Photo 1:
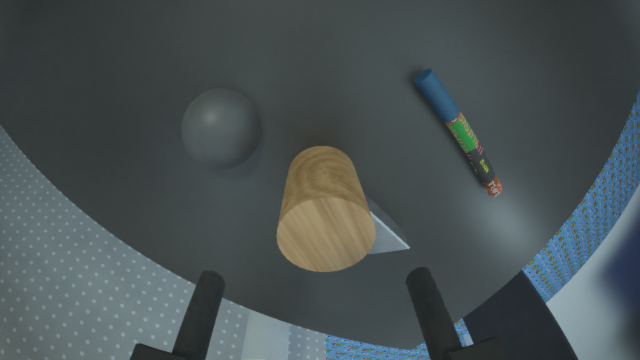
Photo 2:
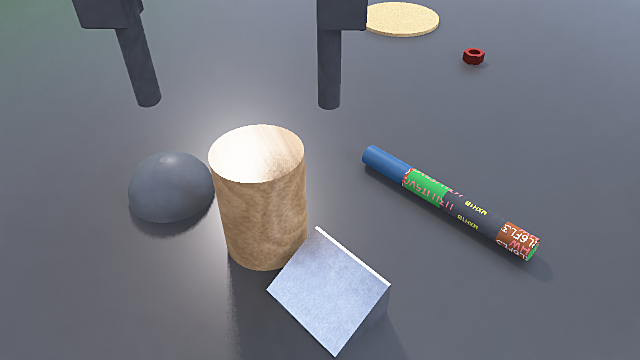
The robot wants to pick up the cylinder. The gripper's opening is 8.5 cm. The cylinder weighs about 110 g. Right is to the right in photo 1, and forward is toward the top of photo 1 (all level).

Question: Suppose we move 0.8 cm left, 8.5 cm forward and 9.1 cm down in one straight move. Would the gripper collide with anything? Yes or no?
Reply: No

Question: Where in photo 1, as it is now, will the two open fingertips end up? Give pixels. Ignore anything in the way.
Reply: (234, 71) and (365, 68)

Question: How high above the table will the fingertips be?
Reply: 1.6 cm

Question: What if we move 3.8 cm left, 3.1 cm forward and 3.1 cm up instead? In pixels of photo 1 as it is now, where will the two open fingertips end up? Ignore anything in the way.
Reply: (99, 274) and (333, 303)
